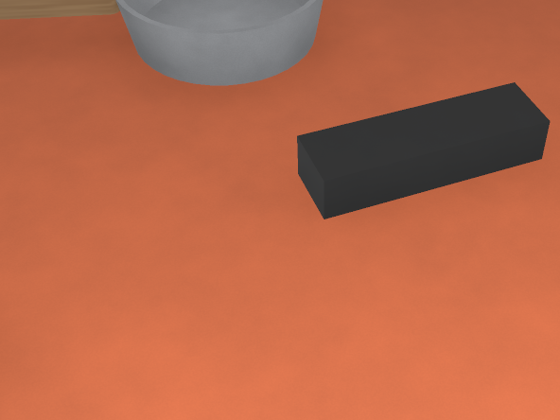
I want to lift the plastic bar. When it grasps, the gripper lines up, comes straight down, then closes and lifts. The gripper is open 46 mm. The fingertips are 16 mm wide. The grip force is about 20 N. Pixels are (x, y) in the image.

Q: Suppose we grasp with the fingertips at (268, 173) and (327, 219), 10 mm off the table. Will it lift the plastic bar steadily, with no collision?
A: No
